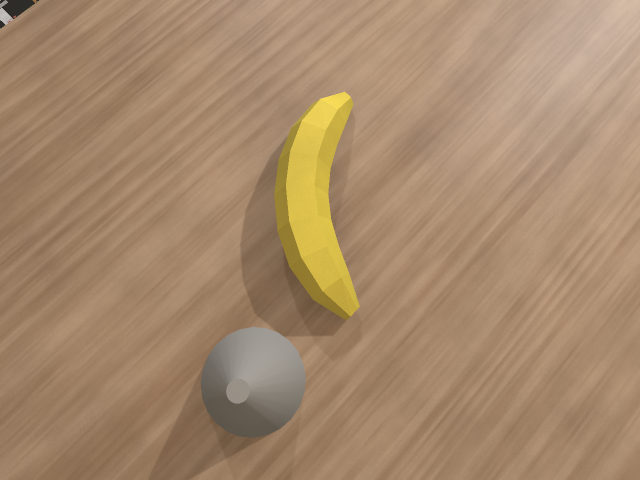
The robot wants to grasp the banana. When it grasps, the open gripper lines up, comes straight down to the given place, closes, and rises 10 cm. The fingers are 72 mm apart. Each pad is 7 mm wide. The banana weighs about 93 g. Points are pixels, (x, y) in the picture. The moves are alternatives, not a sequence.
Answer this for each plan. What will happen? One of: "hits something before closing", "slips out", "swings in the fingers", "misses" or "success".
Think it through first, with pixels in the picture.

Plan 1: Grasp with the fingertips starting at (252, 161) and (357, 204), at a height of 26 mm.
Way in: clear.
The fingers overlap it by 5 mm from their tips.
They meet a corner or a slope.
That's too steep for friction to hold.
Answer: slips out

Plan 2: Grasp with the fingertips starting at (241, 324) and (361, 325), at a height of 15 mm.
Way in: clear.
Between the pads: nothing. They close 7 mm to the side of it.
Answer: misses

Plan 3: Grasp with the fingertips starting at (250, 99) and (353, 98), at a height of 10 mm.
Way in: clear.
The fingers overlap it by 8 mm from their tips.
They meet a corner or a slope.
That's too steep for friction to hold.
Answer: slips out

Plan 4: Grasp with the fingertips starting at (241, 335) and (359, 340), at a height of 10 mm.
Way in: a finger hits the cone at (238, 343).
Answer: hits something before closing

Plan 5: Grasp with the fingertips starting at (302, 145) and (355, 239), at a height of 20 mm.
Way in: a finger hits the banana at (295, 140).
Answer: hits something before closing

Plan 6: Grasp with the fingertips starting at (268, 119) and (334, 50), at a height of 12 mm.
Way in: clear.
Between the pads: nothing. They close 12 mm to the side of it.
Answer: misses
